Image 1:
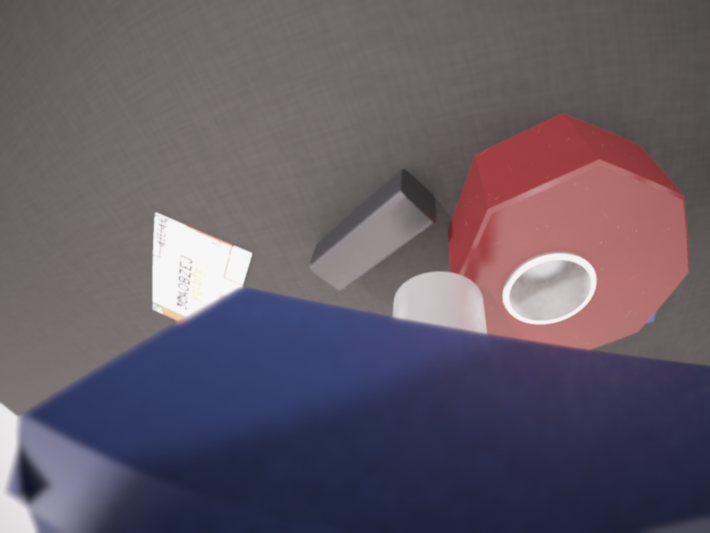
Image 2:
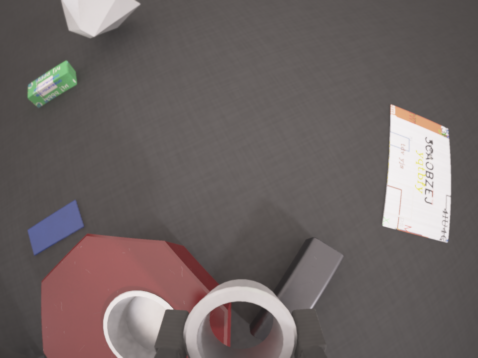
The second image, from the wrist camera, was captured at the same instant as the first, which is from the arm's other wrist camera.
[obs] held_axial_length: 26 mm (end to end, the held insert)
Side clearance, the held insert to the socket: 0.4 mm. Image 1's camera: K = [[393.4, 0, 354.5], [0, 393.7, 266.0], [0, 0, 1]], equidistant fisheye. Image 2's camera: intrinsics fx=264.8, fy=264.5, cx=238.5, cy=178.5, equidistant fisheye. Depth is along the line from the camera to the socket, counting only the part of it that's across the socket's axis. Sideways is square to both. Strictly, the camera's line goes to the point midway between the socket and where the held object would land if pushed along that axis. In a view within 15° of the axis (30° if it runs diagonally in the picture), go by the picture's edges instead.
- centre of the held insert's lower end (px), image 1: (438, 304)
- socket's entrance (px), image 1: (550, 292)
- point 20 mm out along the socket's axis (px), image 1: (562, 338)
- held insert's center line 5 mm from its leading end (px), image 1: (438, 315)
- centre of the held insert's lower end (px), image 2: (241, 320)
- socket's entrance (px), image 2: (141, 332)
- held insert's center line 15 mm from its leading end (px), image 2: (240, 331)
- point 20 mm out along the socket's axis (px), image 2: (119, 347)
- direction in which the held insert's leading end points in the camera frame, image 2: [0.02, 0.30, 0.95]
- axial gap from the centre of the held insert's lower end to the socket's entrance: 5.9 mm
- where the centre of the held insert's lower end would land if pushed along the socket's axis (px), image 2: (241, 316)
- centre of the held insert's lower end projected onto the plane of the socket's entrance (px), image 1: (438, 291)
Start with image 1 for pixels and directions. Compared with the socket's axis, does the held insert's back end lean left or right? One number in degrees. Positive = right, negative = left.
0.7
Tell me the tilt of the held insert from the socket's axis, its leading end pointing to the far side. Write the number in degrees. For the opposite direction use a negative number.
-0.4
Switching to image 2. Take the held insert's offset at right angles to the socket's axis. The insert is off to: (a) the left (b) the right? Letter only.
b
